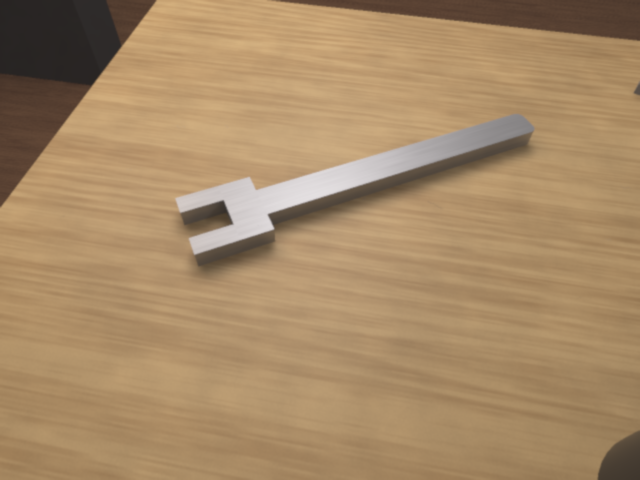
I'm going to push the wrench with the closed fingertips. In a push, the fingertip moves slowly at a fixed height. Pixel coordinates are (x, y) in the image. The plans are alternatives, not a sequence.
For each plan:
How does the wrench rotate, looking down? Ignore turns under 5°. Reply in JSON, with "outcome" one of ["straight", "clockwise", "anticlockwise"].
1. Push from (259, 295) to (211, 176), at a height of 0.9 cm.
{"outcome": "clockwise"}
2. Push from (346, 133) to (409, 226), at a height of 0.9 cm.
{"outcome": "clockwise"}
